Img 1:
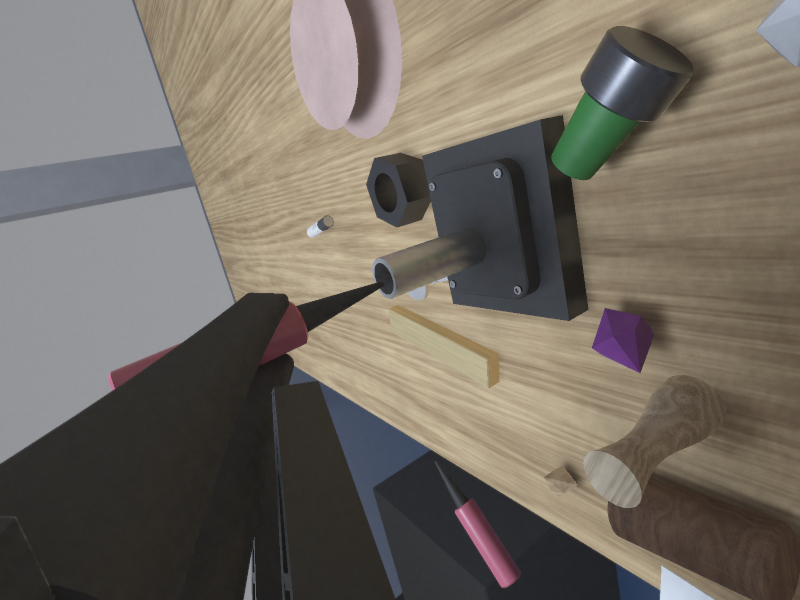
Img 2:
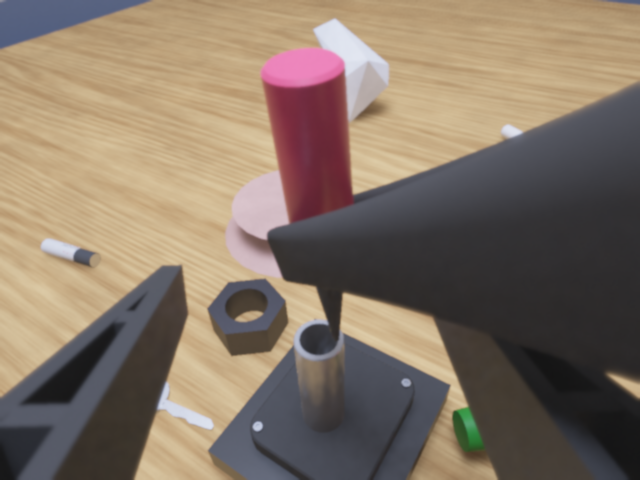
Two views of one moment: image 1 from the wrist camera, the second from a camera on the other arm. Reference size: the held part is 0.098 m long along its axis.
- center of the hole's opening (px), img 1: x=383, y=278
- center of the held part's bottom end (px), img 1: x=382, y=283
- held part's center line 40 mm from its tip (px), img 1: x=293, y=322
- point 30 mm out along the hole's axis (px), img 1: x=321, y=301
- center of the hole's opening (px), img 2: x=318, y=338
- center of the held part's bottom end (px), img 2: x=336, y=338
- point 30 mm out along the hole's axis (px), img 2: x=315, y=282
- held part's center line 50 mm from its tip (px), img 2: x=323, y=234
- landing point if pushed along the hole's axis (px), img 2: x=336, y=347
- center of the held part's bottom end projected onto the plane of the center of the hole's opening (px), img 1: x=393, y=279
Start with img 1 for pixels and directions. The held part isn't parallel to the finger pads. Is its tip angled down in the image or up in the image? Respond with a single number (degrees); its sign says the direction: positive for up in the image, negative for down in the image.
+9.7
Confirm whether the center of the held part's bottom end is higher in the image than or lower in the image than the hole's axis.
lower
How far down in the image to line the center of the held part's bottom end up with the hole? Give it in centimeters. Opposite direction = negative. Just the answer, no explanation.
-0.17
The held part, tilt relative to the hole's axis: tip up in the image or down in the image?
up
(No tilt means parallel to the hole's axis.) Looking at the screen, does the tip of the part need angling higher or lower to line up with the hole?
Lower
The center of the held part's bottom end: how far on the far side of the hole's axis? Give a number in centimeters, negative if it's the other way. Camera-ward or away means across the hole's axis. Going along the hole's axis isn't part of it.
-0.74
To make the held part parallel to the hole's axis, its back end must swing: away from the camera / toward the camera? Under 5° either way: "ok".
ok
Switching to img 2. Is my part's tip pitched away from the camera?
Yes.
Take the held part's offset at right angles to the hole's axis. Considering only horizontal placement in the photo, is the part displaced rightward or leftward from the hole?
It's displaced rightward.
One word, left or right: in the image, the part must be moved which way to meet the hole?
left
